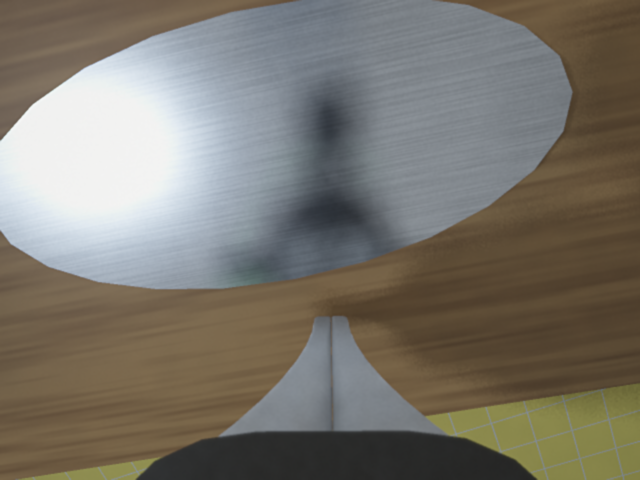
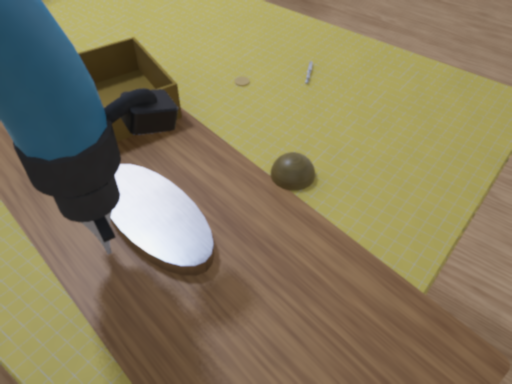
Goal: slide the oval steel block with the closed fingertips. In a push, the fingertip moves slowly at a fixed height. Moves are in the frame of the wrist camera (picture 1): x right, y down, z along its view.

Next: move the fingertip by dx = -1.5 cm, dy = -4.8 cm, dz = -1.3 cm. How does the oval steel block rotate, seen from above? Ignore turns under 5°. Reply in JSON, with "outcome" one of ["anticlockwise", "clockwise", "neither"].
{"outcome": "neither"}
